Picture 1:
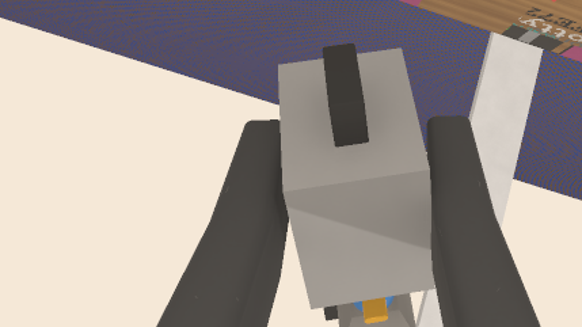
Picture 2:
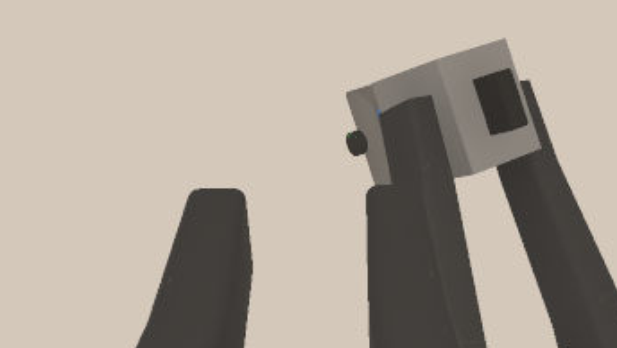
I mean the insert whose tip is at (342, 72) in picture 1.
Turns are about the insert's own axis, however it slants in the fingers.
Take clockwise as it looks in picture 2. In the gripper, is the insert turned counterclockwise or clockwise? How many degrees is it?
Counterclockwise, 8°

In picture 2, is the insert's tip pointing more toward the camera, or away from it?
Toward

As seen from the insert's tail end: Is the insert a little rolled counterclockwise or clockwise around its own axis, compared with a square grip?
Clockwise

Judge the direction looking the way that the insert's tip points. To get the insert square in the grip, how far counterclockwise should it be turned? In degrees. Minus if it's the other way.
+8

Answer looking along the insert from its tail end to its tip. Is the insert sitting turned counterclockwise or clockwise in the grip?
Clockwise
